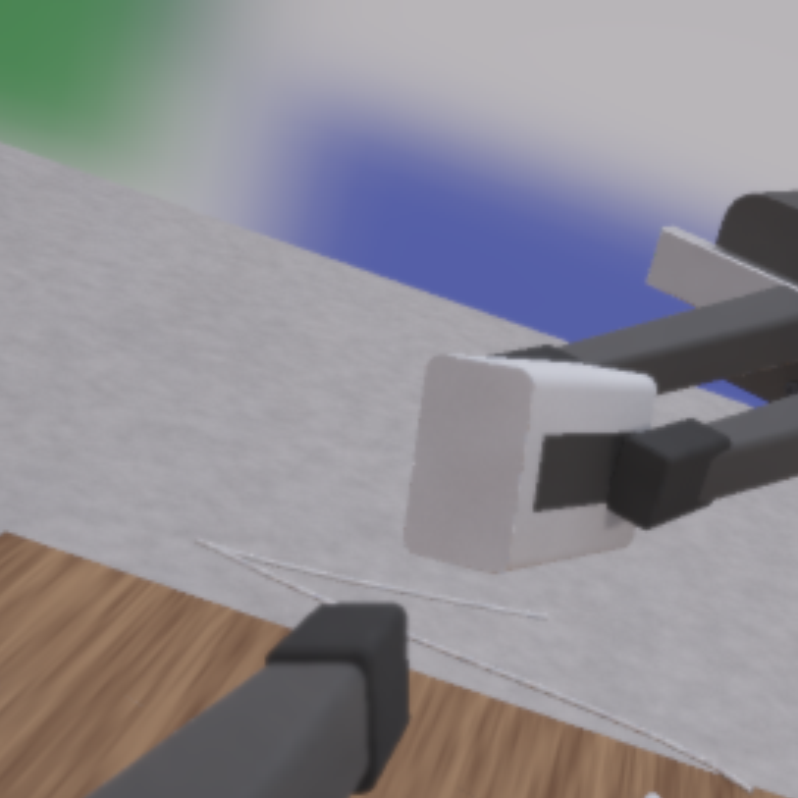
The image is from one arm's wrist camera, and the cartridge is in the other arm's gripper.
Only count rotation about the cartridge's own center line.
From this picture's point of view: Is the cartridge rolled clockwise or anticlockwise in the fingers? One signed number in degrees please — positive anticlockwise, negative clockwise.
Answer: 15
